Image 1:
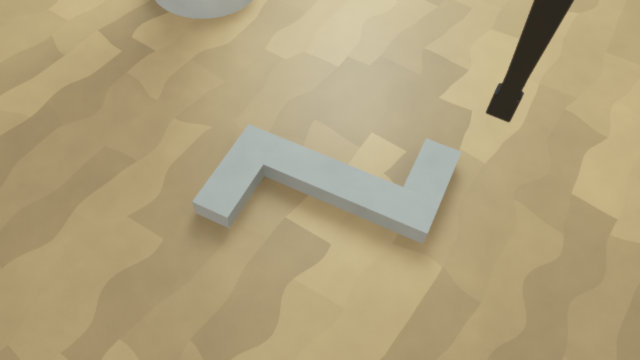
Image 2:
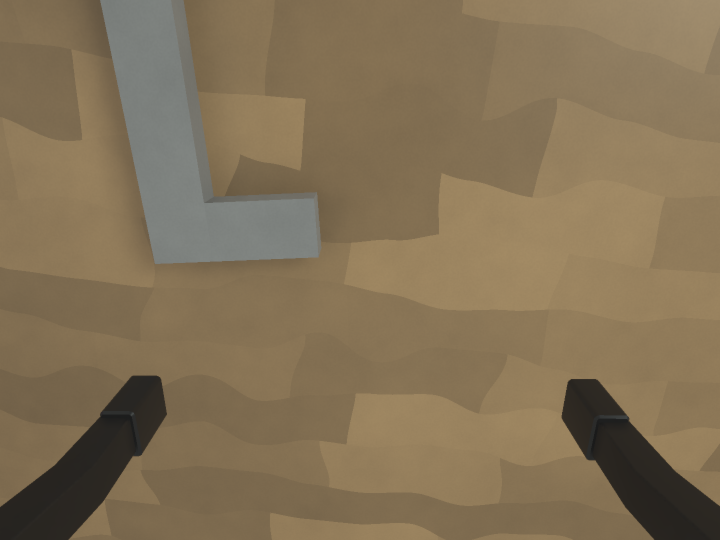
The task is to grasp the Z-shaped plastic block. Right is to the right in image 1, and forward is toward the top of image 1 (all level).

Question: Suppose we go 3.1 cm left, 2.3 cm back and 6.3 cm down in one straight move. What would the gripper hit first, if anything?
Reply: Nothing
